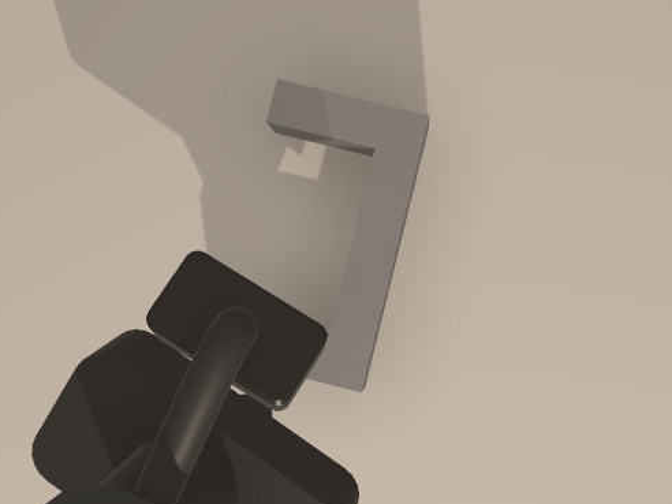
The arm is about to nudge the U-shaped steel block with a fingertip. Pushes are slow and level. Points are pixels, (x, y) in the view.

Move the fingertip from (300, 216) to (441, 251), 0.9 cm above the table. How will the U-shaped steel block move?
It slides, and turns clockwise by about 15° (seen from above).
